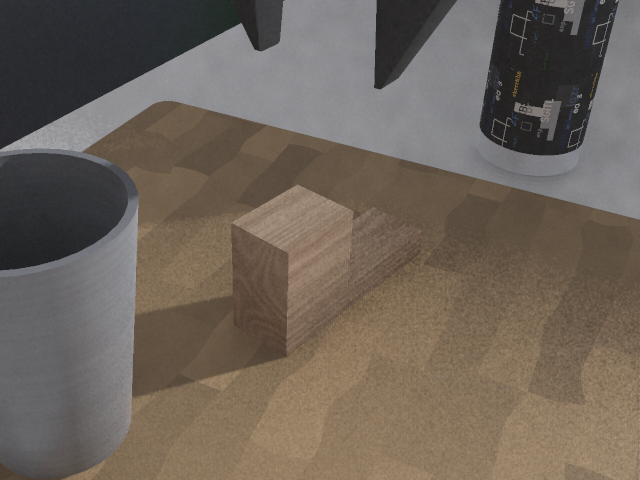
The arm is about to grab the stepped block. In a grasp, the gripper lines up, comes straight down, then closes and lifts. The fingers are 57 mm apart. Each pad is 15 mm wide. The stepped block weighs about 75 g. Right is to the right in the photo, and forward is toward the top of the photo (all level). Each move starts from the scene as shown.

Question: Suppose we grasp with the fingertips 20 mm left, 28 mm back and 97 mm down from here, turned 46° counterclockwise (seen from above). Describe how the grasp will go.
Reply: A finger hits the stepped block on the way in.

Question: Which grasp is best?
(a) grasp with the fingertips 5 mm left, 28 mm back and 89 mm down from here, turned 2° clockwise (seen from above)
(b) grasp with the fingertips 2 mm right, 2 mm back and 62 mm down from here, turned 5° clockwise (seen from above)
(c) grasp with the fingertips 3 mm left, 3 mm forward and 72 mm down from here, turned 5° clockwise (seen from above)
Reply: (c)

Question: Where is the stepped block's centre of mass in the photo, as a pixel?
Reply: (312, 265)

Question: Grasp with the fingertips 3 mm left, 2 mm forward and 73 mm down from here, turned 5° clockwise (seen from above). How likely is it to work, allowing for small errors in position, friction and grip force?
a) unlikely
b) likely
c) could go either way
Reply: b
